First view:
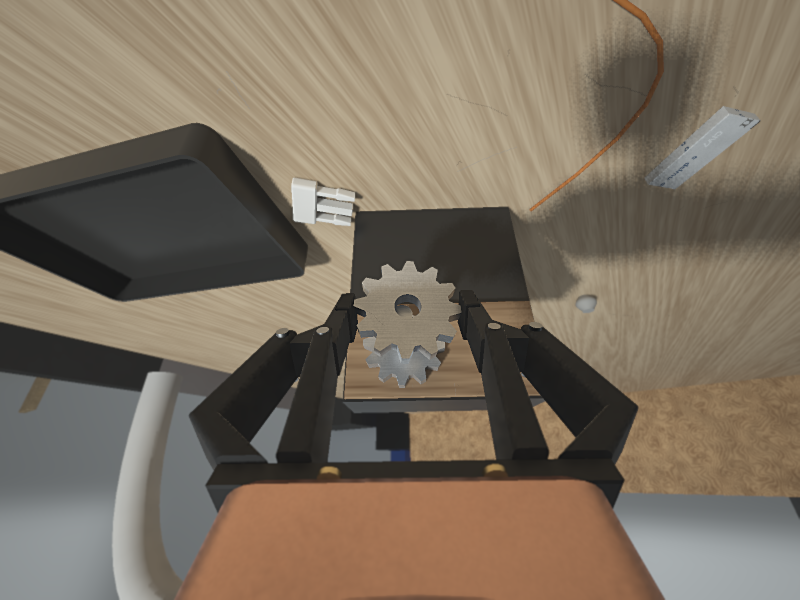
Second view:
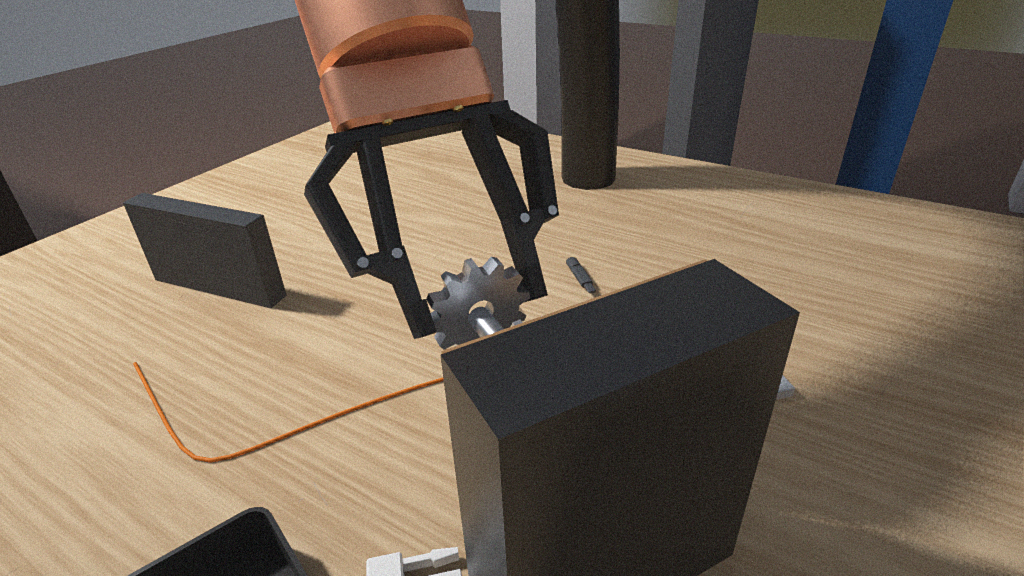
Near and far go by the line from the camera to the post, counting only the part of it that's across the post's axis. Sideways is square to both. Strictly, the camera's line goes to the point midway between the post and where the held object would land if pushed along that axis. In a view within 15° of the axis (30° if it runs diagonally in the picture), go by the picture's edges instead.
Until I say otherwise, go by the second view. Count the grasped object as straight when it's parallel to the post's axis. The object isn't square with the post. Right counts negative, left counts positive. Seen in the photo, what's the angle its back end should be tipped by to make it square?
3°
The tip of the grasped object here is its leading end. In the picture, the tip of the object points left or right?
left
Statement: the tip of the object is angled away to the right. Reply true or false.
false
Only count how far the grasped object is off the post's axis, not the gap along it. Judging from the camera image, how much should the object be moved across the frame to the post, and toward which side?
2.3 mm toward the left
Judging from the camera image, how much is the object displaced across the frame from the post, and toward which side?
2.3 mm toward the right
